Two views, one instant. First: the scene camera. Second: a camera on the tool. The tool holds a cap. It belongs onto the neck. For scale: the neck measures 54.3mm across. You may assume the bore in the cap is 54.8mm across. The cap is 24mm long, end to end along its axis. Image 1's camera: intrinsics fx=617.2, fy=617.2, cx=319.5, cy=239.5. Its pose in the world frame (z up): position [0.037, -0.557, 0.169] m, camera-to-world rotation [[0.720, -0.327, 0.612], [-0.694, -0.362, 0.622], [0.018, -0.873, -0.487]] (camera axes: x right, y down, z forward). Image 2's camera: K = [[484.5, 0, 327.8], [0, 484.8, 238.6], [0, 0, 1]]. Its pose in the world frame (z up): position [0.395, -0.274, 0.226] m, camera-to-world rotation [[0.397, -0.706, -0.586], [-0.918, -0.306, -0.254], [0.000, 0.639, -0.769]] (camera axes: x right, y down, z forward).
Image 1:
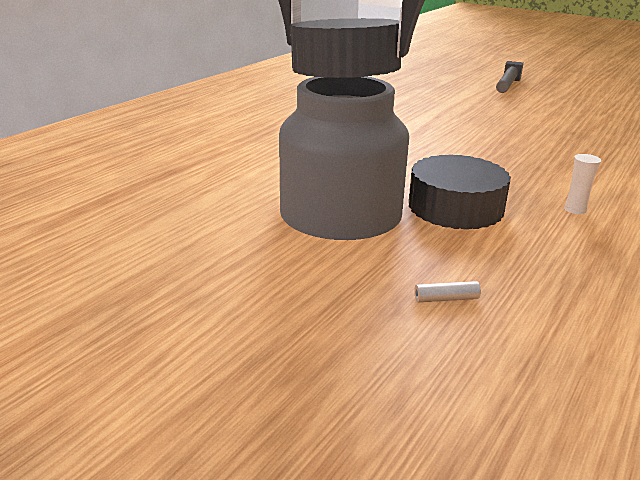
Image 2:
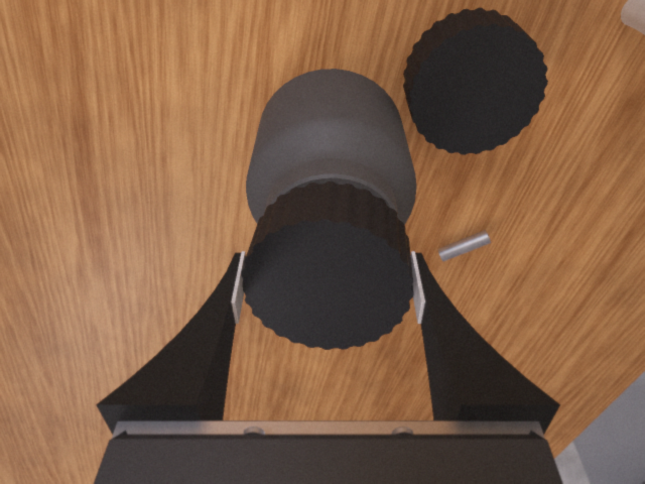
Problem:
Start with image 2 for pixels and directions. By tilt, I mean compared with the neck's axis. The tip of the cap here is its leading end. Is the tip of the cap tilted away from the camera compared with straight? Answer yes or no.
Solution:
yes
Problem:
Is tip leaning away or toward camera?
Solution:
away
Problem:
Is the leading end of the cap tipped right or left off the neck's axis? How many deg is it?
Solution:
Right, 4.5°
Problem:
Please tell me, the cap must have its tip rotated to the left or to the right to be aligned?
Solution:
To the left.
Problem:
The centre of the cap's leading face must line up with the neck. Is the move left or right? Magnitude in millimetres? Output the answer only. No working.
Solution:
Right, 0.1 mm
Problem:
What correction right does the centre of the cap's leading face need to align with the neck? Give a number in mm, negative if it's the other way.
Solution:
0.1
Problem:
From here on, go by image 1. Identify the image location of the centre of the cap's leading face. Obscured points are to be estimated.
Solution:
(346, 68)
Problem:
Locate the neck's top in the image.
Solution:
(345, 86)
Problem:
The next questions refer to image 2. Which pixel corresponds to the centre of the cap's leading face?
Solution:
(331, 249)
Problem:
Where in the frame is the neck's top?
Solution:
(331, 233)
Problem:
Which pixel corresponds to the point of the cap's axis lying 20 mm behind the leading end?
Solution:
(327, 284)
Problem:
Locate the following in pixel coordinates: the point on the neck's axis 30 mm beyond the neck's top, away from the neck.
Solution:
(331, 288)
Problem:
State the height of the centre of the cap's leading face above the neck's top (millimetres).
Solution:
9.7 mm
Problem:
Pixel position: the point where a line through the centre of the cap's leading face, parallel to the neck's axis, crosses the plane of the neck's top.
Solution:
(331, 233)
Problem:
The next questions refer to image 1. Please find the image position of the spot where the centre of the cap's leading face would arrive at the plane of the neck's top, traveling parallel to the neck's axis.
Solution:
(345, 86)
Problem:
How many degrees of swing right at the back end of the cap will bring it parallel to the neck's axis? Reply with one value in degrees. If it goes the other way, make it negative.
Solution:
3.0
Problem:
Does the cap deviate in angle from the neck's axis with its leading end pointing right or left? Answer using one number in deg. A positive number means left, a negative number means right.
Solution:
-3.0
